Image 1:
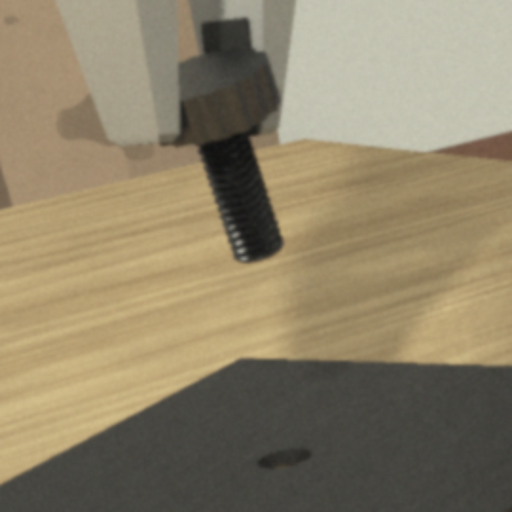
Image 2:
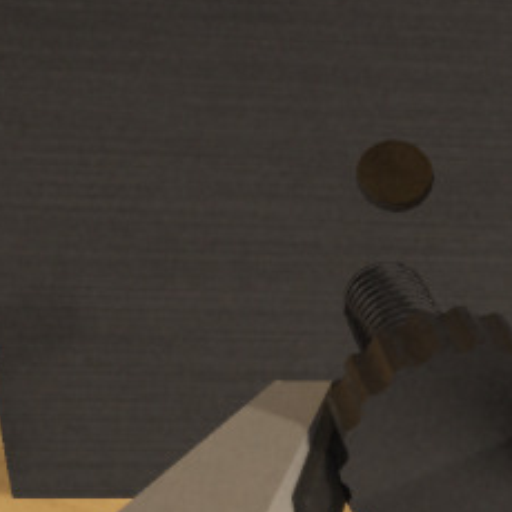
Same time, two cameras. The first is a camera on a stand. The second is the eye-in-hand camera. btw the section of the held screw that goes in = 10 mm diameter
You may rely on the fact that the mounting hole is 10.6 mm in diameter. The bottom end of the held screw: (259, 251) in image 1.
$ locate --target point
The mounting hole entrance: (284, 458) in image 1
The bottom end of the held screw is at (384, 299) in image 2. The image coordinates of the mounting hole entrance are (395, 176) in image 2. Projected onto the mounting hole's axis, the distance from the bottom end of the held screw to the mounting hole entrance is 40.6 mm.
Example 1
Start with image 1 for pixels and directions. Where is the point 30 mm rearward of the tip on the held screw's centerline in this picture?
(209, 99)
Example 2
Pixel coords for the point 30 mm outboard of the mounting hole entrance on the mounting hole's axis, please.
(255, 308)
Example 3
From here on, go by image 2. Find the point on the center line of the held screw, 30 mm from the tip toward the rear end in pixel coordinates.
(451, 431)
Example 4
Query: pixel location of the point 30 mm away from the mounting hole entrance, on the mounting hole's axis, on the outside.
(394, 276)
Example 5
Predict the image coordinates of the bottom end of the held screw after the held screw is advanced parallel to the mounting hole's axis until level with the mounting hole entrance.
(386, 159)
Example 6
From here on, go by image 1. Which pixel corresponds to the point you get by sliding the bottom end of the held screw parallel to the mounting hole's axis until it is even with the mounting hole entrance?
(298, 456)
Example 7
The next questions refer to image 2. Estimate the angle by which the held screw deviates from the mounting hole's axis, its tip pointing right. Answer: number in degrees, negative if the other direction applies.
-13
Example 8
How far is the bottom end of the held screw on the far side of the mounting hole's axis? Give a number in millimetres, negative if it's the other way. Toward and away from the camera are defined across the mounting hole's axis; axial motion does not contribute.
-2
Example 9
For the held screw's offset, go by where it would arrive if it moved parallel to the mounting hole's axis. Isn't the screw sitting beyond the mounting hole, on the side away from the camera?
No
